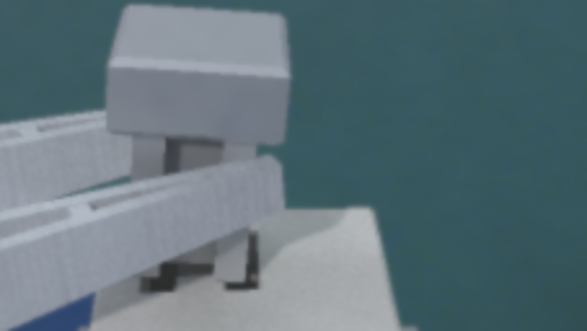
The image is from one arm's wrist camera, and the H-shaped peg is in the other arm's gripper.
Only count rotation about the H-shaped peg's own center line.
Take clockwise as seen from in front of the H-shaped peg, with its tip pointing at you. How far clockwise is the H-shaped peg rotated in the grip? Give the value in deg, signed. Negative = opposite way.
-22

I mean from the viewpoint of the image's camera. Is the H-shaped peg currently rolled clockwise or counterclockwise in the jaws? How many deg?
22° clockwise
